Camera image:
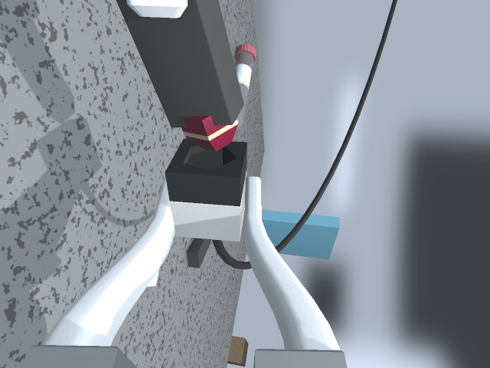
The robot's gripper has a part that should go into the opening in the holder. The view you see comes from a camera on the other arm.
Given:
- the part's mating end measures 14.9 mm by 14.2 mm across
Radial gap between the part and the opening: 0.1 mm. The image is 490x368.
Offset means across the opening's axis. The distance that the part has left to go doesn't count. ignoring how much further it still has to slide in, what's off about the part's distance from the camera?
it's too far
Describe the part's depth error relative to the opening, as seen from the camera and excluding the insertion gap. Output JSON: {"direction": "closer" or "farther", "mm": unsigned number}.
{"direction": "farther", "mm": 3}
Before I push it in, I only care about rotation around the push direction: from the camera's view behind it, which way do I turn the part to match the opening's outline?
Counterclockwise
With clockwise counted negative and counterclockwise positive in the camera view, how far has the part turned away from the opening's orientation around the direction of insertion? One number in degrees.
-12°
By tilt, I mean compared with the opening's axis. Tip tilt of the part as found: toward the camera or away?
As found, the tip is tilted 3° away from the camera.
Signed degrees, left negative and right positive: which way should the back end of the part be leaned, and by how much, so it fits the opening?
+14°
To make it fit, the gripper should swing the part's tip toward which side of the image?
Left
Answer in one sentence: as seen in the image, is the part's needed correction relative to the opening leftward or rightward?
Its needed correction is leftward.
